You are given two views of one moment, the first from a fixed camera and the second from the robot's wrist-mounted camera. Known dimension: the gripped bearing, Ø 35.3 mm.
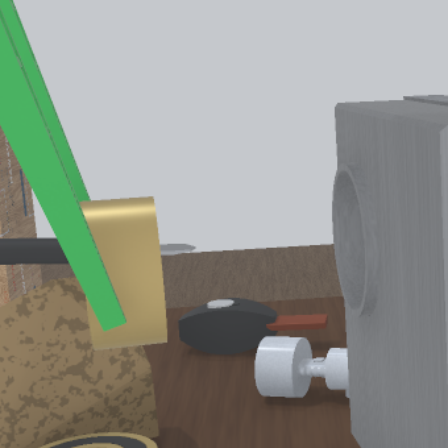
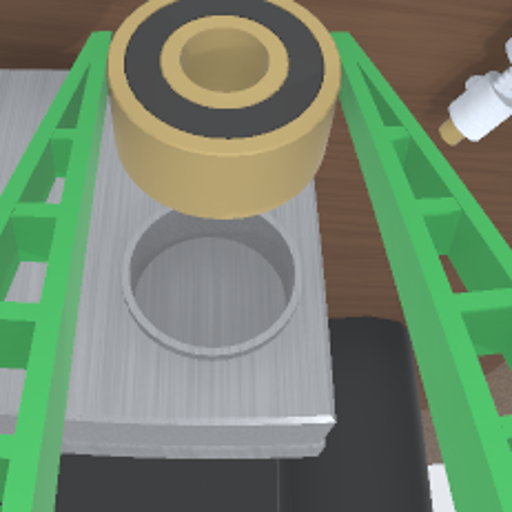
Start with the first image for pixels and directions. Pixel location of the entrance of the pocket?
(348,240)

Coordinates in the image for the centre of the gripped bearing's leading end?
(159,269)

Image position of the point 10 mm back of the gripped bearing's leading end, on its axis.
(116,273)

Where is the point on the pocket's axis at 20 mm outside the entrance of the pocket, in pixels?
(269,247)

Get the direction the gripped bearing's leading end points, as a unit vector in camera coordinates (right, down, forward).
[0.95, -0.09, 0.30]

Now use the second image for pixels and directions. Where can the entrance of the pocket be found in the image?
(212,271)

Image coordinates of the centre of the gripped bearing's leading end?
(220,127)

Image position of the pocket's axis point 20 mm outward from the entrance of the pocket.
(215,224)

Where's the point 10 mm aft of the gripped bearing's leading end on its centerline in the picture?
(223,88)

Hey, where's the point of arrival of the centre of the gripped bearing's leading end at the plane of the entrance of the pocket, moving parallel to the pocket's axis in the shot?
(212,258)

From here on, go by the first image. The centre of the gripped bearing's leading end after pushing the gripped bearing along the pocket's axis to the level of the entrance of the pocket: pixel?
(349,252)

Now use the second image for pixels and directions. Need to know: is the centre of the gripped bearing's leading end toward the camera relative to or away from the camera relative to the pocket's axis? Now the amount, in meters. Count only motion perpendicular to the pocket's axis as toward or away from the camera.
away, 0.0030 m

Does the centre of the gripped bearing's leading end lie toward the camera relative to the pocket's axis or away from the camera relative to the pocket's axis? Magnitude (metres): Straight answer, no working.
away, 0.0030 m
